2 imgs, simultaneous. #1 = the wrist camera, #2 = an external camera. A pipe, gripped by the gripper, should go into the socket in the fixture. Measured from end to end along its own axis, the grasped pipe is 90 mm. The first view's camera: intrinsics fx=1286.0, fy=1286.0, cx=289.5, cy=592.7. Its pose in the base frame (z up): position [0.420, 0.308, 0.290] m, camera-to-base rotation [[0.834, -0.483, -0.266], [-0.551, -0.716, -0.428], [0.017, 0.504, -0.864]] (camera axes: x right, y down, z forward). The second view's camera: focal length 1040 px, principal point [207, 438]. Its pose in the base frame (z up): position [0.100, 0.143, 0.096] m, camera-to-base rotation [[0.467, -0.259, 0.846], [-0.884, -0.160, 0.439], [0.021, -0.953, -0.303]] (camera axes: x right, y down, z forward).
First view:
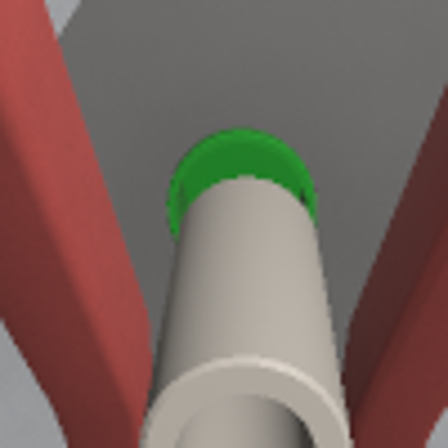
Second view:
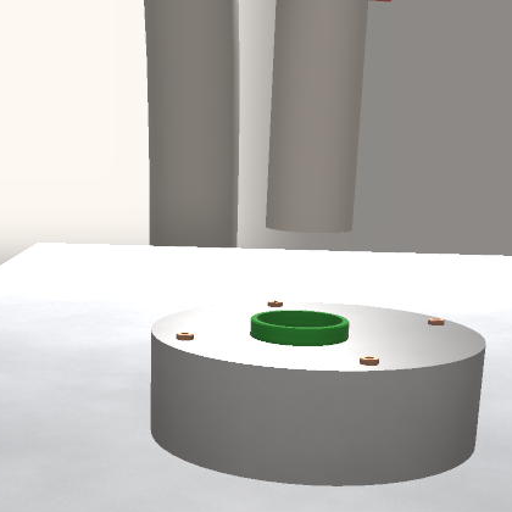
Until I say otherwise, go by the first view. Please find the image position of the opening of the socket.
[241, 211]
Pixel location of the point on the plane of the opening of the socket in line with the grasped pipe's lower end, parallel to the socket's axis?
[248, 212]
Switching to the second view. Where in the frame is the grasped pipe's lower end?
[308, 228]
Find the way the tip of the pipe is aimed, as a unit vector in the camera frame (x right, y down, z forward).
[-0.03, 0.95, 0.30]
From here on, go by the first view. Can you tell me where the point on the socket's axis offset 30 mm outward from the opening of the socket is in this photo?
[239, 253]
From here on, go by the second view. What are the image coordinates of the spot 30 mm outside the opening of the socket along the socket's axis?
[304, 215]
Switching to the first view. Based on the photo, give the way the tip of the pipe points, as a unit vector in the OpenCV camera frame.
[-0.03, -0.50, 0.86]
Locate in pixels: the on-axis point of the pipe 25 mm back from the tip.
[246, 292]
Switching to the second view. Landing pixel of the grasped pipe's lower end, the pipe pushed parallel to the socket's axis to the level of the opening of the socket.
[304, 318]
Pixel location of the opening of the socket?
[299, 318]
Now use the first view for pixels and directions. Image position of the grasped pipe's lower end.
[247, 249]
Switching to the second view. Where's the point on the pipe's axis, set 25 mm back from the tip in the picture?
[313, 138]
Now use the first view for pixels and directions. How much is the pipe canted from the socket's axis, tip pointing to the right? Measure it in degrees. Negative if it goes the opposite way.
-1
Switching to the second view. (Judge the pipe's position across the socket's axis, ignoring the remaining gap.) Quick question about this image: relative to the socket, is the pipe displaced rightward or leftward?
It's displaced rightward.
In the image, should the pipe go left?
Yes
